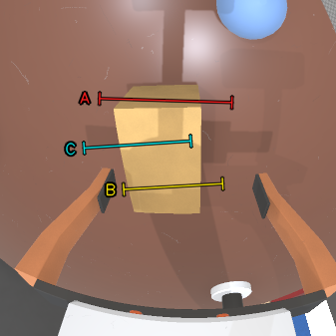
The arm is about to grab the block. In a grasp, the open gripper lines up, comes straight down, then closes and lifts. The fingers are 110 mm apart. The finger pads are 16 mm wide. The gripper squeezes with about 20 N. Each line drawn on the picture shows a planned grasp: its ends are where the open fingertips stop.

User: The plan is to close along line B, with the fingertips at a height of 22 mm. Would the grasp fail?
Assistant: No.
